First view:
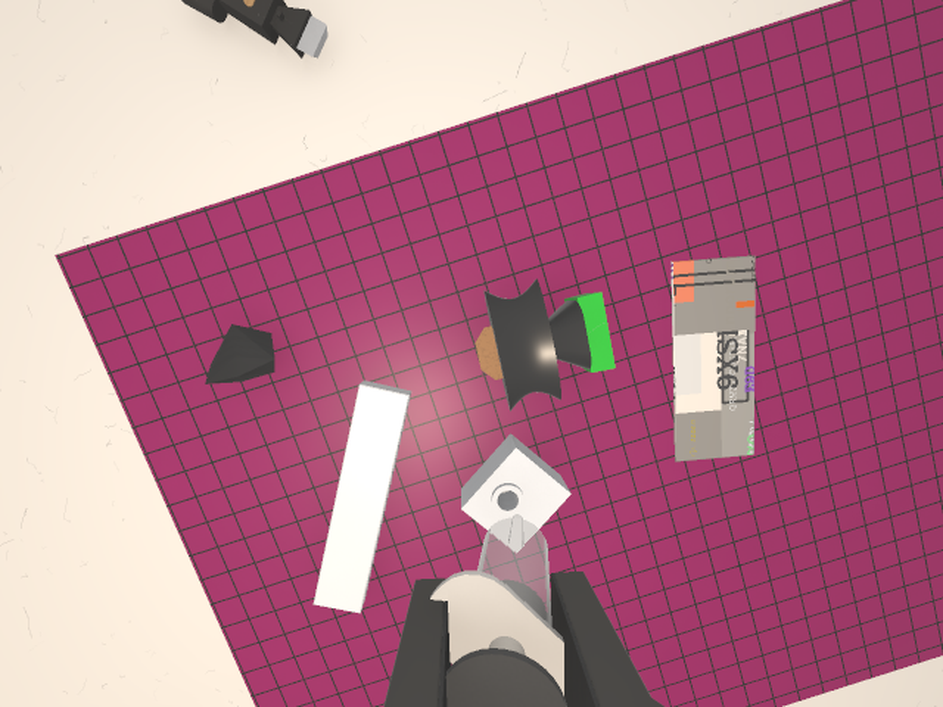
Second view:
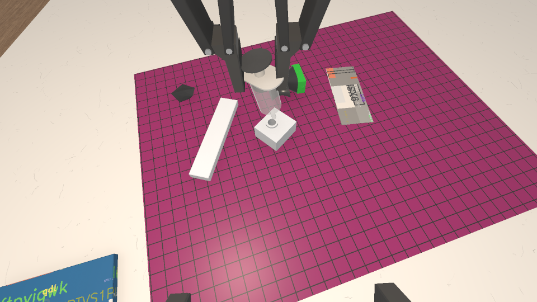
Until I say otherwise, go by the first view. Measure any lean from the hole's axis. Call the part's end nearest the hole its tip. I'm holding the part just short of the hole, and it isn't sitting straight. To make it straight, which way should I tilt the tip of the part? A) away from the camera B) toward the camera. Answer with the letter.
B
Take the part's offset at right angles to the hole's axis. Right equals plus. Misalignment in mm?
2.1 mm
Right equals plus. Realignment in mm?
-2.1 mm
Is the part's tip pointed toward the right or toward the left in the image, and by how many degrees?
Toward the right, 10°
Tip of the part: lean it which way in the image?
Left
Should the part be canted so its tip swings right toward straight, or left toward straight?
Left
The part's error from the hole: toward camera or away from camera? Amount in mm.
Away from camera, 2.7 mm.
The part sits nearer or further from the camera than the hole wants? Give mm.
Further, 2.7 mm.
